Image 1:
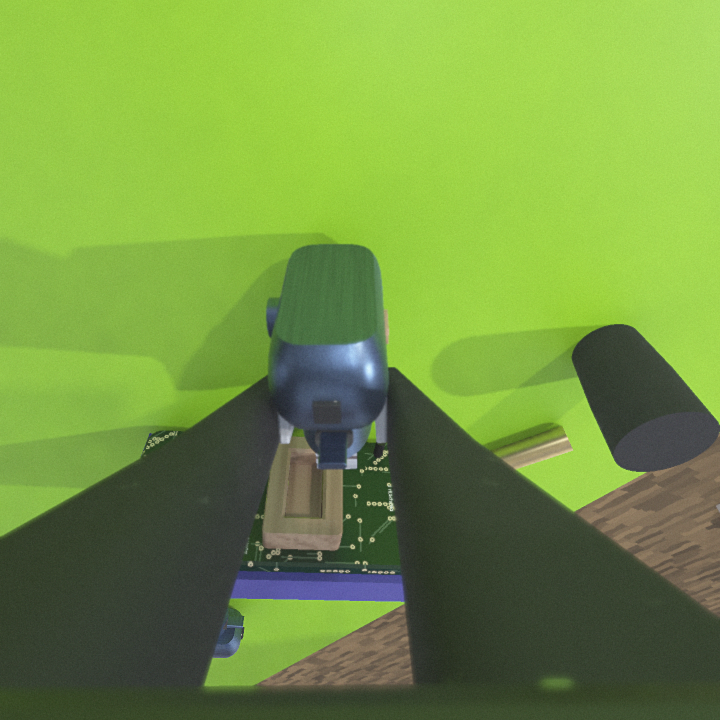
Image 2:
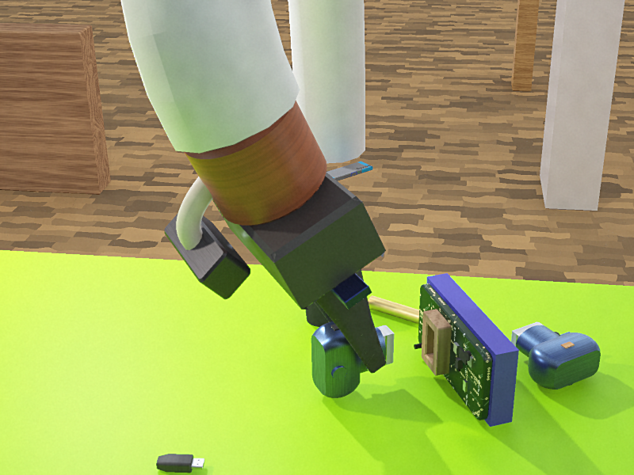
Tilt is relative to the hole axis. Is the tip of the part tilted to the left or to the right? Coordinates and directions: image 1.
The tip is tilted to the right.
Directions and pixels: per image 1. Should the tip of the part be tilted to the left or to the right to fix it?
The tip should be tilted to the left.
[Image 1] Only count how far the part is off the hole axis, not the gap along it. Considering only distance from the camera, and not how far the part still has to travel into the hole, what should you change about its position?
Move it closer to the camera
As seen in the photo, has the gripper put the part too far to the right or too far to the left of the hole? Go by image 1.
It has put it too far to the right.
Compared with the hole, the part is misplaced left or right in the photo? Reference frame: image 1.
Right
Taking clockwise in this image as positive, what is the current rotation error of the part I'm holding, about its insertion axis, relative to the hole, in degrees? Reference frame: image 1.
+1.6°
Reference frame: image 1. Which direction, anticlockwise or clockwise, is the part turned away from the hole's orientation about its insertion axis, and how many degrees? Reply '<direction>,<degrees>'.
clockwise,1.6
